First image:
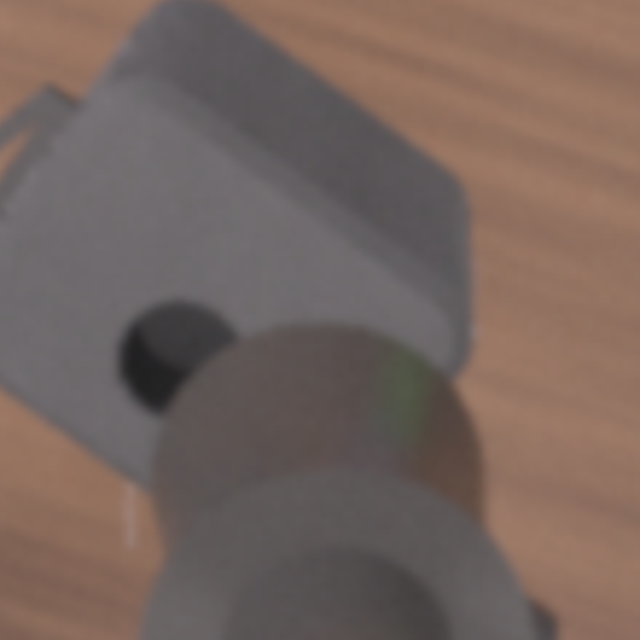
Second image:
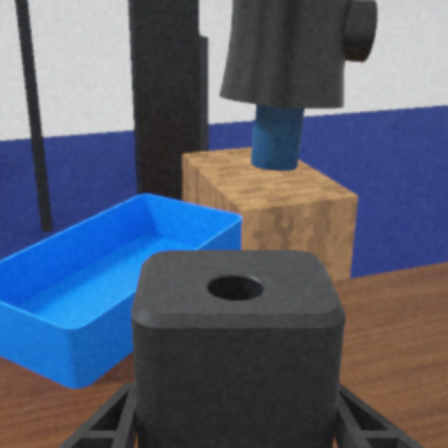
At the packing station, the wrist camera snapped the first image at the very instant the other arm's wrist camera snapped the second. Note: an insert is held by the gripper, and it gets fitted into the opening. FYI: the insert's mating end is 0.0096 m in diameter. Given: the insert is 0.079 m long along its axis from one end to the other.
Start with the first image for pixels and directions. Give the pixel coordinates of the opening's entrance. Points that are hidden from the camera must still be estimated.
(181, 364)
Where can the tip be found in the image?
(311, 417)
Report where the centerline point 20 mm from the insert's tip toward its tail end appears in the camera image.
(322, 520)
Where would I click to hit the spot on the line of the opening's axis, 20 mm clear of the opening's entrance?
(153, 451)
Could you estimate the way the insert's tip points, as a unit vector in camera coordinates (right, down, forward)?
[-0.01, -0.19, 0.98]
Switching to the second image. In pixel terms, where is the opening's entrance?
(235, 286)
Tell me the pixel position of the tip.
(273, 166)
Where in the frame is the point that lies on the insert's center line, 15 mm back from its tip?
(282, 90)
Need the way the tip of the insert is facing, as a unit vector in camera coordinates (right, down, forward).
[-0.07, 0.95, 0.29]
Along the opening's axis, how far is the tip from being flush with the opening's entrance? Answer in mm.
21.7 mm
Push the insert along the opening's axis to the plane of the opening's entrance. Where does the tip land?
(269, 263)
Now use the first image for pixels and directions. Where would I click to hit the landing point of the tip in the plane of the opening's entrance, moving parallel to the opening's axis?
(324, 325)
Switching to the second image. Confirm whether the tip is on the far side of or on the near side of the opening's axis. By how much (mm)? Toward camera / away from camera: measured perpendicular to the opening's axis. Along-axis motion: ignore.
11.2 mm to the far side
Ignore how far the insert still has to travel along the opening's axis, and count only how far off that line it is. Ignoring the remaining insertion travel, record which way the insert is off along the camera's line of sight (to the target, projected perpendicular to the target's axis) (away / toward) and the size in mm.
Away, 11.2 mm
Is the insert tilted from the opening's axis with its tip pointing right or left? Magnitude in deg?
4° left
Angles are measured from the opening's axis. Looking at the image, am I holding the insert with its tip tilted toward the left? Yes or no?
Yes
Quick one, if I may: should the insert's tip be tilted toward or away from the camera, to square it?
Away
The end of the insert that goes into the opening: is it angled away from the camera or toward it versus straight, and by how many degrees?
Toward the camera, 4°
